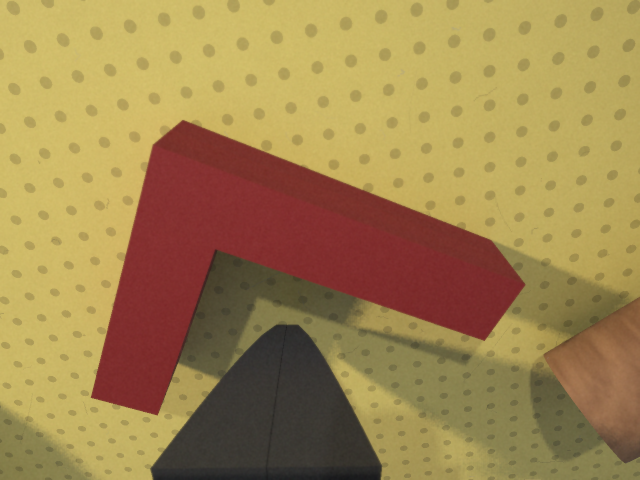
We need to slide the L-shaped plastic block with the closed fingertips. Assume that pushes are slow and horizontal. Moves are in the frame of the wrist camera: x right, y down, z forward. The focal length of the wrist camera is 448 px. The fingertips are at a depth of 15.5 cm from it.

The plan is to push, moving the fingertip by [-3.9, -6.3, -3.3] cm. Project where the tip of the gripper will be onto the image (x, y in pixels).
[137, 138]

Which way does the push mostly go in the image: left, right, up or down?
up

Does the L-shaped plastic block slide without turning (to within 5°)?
No.

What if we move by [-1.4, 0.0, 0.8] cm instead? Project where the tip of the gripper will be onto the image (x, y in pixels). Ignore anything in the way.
[249, 335]
